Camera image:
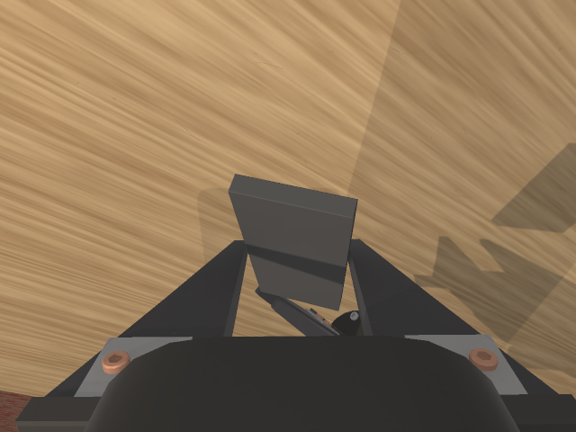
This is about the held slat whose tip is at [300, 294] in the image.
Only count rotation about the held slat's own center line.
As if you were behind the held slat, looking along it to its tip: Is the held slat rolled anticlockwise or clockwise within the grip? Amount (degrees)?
Clockwise, 16 deg
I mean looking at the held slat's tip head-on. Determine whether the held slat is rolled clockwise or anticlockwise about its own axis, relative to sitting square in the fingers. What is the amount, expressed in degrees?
Anticlockwise, 16 deg
